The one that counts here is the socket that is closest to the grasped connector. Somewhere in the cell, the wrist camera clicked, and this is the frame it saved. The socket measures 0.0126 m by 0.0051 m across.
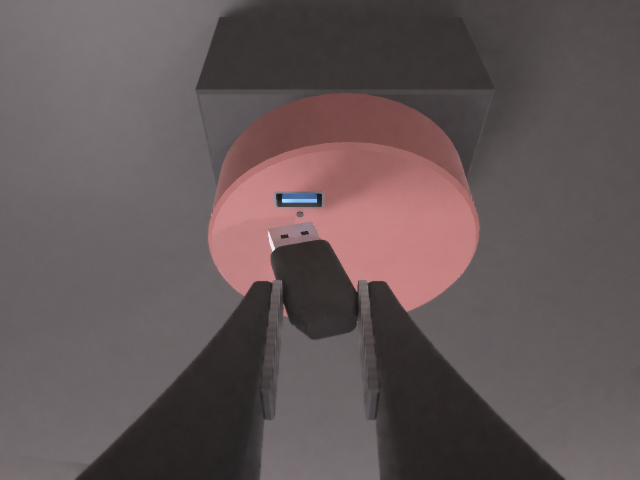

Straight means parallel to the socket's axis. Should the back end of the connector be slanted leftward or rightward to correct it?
It should be slanted leftward.
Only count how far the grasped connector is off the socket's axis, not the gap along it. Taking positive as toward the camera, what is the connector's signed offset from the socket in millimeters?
-3.5 mm
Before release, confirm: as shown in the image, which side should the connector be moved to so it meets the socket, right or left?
Right
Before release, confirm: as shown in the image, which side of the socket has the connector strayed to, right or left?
Left
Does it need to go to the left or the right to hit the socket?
right
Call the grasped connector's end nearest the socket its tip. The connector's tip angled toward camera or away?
away
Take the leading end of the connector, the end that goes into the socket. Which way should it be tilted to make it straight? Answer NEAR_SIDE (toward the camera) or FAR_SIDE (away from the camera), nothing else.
NEAR_SIDE
